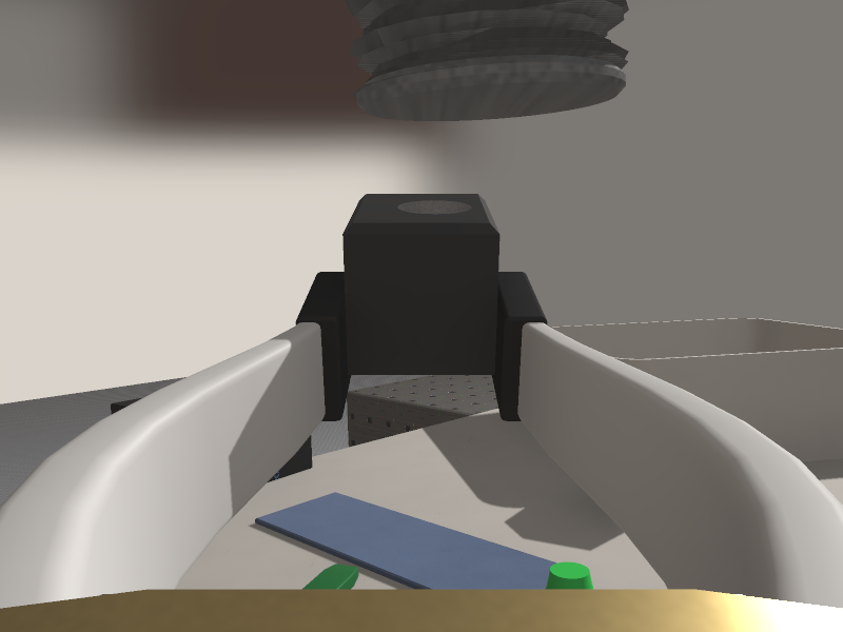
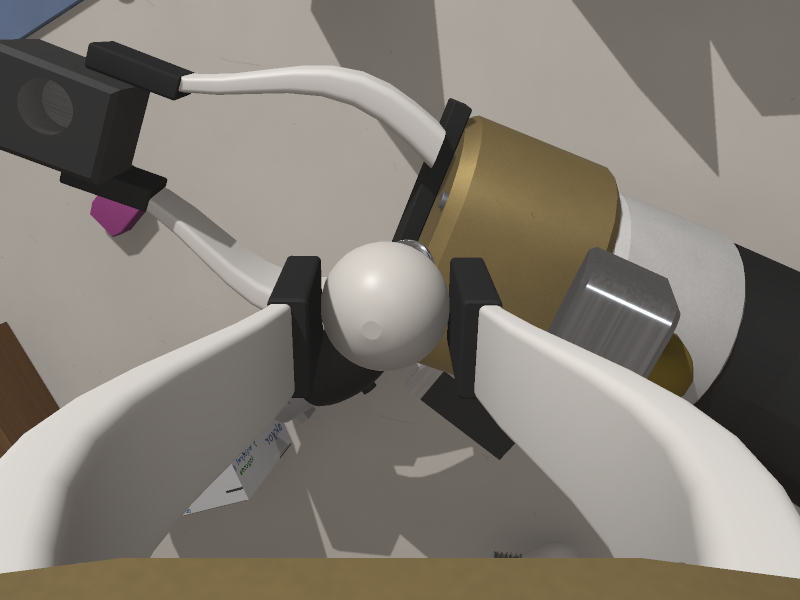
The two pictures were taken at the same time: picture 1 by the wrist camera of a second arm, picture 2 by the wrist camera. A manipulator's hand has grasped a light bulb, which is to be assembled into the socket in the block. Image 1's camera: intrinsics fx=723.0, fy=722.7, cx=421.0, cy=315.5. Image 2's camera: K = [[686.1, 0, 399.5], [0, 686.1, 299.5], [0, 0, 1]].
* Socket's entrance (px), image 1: [434, 206]
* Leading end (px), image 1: [489, 104]
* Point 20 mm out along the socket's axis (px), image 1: [435, 101]
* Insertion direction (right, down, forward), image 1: [0.00, 0.95, 0.33]
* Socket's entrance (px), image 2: [45, 106]
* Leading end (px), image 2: [408, 264]
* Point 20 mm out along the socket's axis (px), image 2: [6, 114]
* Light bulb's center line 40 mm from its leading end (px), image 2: [376, 322]
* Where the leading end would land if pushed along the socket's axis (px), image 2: [406, 238]
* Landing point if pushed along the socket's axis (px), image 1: [477, 514]
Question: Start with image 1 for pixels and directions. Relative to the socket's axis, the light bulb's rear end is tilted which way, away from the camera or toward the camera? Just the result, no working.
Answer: Away
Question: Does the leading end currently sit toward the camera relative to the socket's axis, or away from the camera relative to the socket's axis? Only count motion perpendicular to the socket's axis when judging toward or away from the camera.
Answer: Toward
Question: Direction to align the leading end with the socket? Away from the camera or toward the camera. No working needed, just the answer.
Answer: Away
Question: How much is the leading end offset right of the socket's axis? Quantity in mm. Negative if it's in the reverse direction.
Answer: 4.3
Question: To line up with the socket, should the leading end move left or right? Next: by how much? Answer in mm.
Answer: Left, 4.3 mm
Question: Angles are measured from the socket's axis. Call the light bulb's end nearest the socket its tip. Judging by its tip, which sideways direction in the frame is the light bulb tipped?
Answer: Right
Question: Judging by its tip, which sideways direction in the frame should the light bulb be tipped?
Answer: Left
